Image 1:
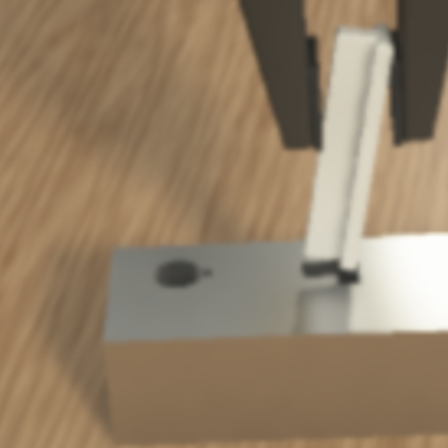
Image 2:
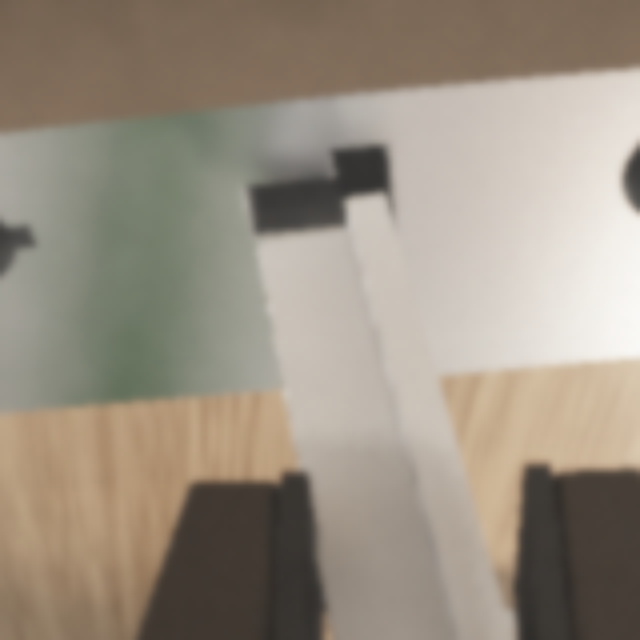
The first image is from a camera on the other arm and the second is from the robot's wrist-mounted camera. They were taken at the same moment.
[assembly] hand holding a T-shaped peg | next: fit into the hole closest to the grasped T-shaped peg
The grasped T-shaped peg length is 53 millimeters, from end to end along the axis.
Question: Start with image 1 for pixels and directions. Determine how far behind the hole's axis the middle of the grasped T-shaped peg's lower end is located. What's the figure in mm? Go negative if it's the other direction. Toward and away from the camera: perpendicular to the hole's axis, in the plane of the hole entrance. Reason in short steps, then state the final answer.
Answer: Image 1: leading end at [329, 255], hole at [329, 268]
Image 2: leading end at [322, 245], hole at [320, 206]
Let g be the gap along the axis, d the offset away from image 1's camera, and s the offset to the right in image 1
s ≈ 0.0 mm
In image 1 it looks 2.9 mm out along the axis: 0.84 g + 0.54 d = 2.9
In image 2 it looks 3.3 mm out along the axis: 0.68 g - 0.73 d - 0.02 s = 3.3
Solving: g = 4.0 mm, d = -0.8 mm
=> -0.8
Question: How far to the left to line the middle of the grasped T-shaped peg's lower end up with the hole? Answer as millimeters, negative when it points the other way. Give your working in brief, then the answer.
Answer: Leading end at [329, 255], hole at [329, 268]
Gap along the axis ≈ 4.0 mm
Pushed straight in, it lands at [329, 270]
Its miss has a component of 0.2 px to the right
Scale that way ≈ 4.52 px/mm
Offset = 0.2 / 4.52 = 0.0 mm
=> 0.0
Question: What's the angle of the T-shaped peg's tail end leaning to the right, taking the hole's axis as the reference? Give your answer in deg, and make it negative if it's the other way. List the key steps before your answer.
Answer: Leading end at [329, 255]
50 mm back along its center line: [361, 46]
If it were straight, that would be at [328, 44]
The difference has a component of 33.0 px to the right
At about 4.99 px/mm, that's 33.0 / 4.99 = 6.6 mm
Its tail end leans asin(6.6 / 50) = 8° that way, so its leading end points to the left
=> +8
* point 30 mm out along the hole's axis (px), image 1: [329, 148]
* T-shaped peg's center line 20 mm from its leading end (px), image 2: [365, 427]
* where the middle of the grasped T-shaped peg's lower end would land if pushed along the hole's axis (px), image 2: [321, 213]
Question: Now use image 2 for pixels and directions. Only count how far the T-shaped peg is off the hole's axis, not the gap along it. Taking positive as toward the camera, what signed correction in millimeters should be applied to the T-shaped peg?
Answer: +0.8 mm
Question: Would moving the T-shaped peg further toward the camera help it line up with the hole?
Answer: Yes
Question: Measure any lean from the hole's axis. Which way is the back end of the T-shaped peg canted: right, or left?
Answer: It's canted right.
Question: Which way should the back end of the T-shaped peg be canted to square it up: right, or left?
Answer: It should be canted left.
